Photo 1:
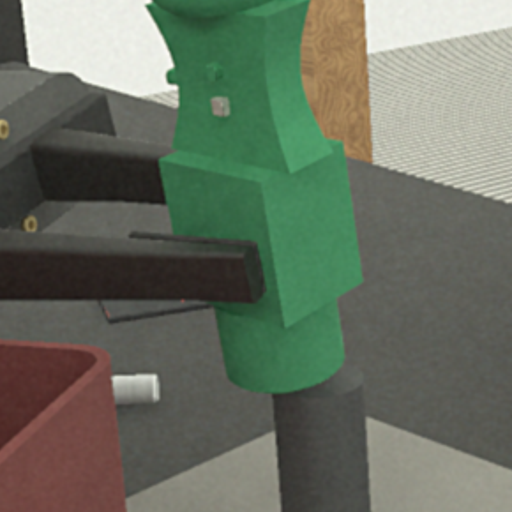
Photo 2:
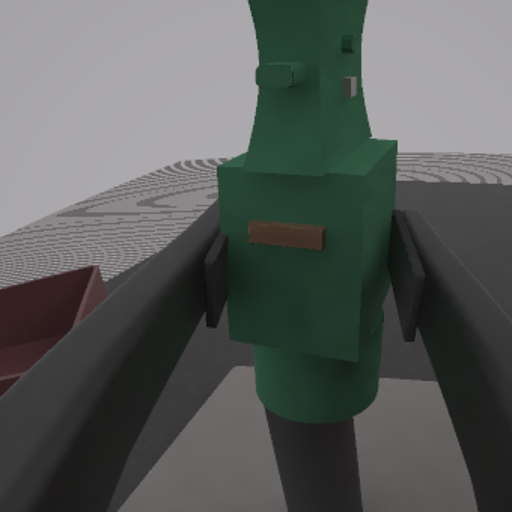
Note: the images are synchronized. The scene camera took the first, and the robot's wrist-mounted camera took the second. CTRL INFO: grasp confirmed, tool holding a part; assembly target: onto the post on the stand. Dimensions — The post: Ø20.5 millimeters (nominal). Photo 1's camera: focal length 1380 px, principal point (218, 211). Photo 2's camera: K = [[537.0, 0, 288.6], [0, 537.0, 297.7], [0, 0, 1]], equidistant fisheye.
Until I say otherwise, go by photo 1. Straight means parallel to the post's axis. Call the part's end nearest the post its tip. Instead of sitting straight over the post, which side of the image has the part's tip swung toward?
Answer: Right
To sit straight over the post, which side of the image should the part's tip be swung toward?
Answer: Left
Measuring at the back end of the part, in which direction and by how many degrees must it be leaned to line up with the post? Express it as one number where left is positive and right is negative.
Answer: -5°
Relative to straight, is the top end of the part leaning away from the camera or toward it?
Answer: It leans 6 degrees toward the camera.
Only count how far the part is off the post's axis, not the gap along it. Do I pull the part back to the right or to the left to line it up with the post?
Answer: right
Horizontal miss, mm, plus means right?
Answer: -6.9 mm
